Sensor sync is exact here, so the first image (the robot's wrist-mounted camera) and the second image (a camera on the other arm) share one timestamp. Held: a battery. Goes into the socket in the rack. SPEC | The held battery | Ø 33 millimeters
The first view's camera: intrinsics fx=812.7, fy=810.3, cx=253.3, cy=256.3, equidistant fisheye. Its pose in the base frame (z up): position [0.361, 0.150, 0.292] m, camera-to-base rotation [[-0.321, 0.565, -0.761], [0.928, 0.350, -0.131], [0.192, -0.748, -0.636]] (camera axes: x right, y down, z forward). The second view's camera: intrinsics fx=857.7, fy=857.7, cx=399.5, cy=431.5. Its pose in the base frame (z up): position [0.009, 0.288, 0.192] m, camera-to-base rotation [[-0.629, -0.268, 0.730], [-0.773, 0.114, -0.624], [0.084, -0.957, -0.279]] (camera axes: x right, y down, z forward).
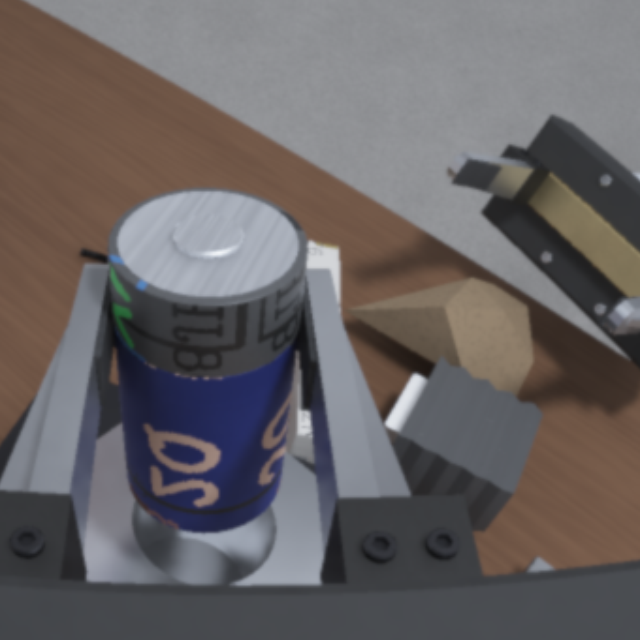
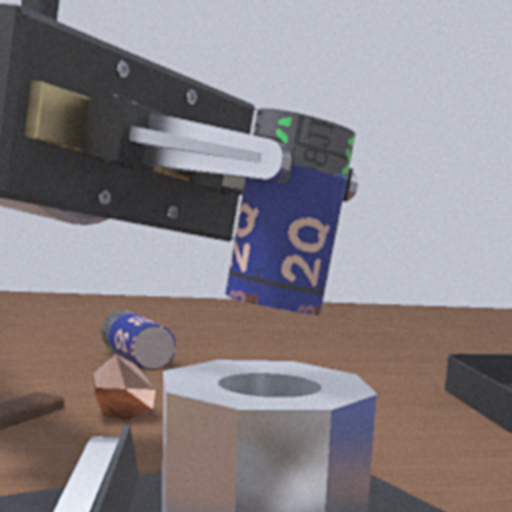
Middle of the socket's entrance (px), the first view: (204,521)
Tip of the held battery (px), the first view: (204,471)
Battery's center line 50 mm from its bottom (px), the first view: (207,291)
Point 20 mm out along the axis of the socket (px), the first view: (217,477)
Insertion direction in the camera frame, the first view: [-0.19, 0.75, 0.64]
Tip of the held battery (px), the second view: (273,304)
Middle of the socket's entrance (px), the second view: (270,384)
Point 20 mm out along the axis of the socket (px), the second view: (272,327)
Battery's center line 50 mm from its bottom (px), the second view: (300,155)
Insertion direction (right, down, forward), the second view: [-0.08, 0.96, 0.28]
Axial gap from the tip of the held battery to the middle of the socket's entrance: 27 mm
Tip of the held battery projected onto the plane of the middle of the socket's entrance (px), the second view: (269,381)
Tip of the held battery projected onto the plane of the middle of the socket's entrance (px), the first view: (188,531)

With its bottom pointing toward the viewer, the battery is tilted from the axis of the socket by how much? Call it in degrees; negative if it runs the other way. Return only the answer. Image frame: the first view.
2

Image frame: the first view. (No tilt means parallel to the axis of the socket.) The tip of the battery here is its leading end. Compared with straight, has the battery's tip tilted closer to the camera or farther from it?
Closer to the camera.

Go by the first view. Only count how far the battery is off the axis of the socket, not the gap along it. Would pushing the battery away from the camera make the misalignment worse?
No

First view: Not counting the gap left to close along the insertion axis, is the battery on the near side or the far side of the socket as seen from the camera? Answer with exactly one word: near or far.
near

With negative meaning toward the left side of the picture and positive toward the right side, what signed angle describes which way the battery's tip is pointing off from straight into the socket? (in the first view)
+9°

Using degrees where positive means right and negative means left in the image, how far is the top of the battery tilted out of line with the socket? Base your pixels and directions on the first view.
-9°

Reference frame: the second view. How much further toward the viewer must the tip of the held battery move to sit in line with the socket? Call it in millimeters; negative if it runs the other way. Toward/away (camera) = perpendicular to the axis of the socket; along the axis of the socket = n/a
5

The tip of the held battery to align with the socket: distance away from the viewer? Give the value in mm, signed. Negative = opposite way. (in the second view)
-5
